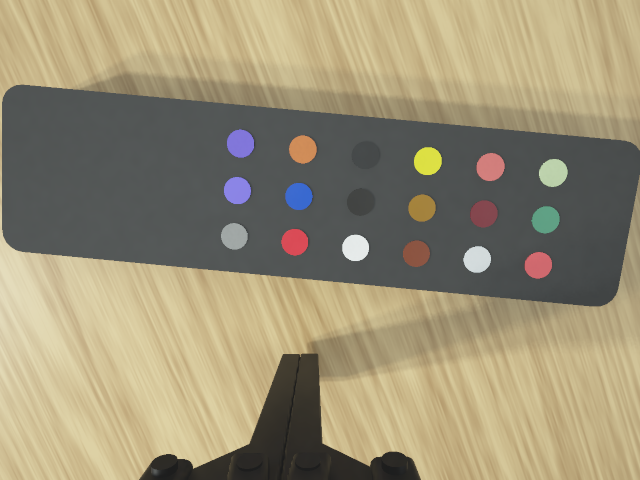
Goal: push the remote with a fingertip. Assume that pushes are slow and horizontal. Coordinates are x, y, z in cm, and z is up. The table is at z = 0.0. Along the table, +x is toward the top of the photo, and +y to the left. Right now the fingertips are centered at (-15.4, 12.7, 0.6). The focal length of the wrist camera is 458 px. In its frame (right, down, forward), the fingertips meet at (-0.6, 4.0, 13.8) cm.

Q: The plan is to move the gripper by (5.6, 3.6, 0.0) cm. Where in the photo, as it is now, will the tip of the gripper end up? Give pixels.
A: (174, 186)

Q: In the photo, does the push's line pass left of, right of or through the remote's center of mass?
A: Left of it

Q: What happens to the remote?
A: It slides, and turns clockwise by about 20° (seen from above).

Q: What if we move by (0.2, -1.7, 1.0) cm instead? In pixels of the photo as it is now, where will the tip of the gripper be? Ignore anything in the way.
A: (361, 383)

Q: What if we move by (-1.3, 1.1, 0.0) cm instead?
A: (264, 414)
